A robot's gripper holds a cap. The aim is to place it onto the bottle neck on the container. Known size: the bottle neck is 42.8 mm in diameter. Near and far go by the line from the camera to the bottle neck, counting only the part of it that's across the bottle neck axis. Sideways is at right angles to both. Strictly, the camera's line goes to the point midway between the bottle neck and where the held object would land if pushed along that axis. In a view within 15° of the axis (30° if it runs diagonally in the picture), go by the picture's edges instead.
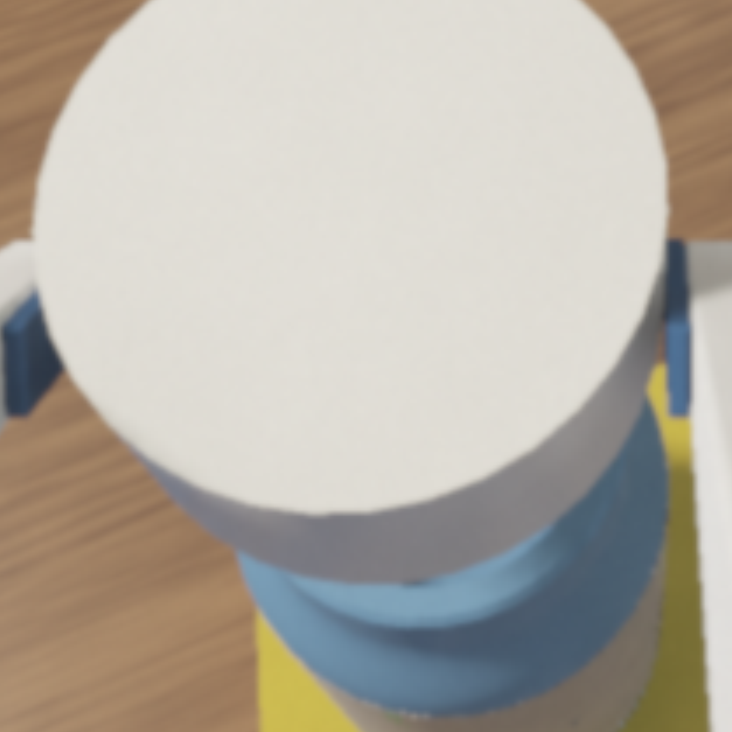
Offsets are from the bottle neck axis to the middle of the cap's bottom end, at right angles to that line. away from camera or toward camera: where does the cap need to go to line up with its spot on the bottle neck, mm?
away from camera, 1 mm

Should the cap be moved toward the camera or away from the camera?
away from the camera

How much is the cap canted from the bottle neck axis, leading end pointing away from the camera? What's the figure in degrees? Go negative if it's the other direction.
0
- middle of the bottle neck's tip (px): (428, 417)
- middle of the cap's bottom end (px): (388, 305)
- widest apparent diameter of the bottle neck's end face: 394 px
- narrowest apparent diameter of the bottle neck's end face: 374 px
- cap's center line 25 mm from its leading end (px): (352, 198)
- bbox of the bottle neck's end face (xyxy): [235, 234, 622, 617]
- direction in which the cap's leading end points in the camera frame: [0.00, 0.47, 0.88]
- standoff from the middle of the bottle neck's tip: 39 mm
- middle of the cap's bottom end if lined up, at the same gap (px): (388, 295)
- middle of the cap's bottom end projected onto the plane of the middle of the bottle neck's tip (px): (428, 425)
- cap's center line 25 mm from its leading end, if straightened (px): (353, 200)
